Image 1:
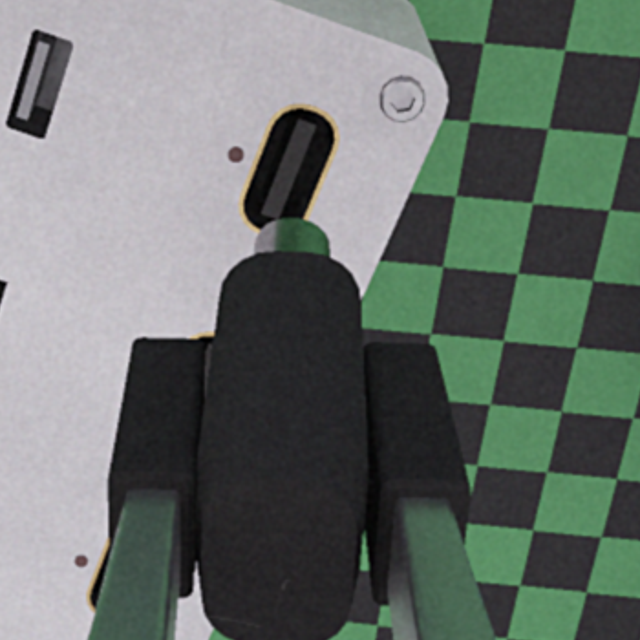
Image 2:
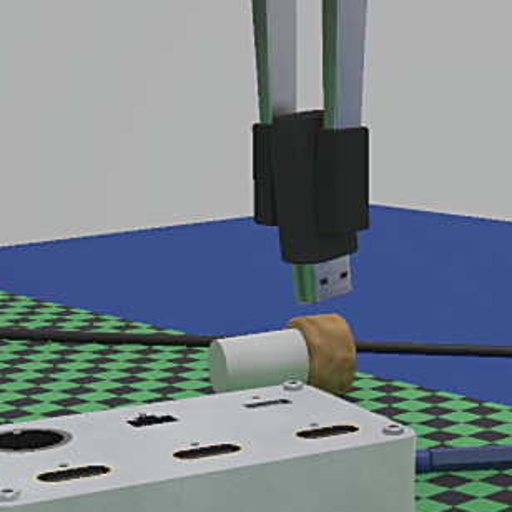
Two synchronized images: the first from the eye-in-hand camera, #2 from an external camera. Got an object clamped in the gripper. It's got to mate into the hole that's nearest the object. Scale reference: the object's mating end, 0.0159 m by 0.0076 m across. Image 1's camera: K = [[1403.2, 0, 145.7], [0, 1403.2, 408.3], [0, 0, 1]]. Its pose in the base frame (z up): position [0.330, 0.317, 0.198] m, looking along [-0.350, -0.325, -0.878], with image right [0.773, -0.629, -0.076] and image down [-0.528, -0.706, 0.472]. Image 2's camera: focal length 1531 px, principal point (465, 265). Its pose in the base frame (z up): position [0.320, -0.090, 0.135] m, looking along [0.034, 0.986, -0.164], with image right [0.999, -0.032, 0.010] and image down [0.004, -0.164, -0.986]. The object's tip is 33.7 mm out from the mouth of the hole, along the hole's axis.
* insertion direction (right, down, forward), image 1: [0.08, -0.47, 0.88]
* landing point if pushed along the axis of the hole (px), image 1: (286, 179)
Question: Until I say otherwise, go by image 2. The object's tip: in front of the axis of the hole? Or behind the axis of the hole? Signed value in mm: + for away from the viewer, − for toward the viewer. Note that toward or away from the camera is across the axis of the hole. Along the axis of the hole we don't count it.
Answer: -0.5
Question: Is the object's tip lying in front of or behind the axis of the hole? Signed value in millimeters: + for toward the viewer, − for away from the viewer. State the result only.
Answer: 0.5
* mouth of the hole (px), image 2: (327, 431)
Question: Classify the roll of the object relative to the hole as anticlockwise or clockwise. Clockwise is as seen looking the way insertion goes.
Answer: anticlockwise
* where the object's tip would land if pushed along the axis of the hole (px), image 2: (324, 432)
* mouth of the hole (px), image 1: (288, 172)
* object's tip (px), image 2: (323, 295)
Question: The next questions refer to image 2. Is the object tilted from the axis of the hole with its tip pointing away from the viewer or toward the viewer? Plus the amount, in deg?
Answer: 2.6° away
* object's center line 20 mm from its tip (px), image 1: (285, 396)
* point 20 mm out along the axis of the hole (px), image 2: (327, 351)
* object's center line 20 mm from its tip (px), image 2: (316, 213)
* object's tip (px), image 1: (290, 289)
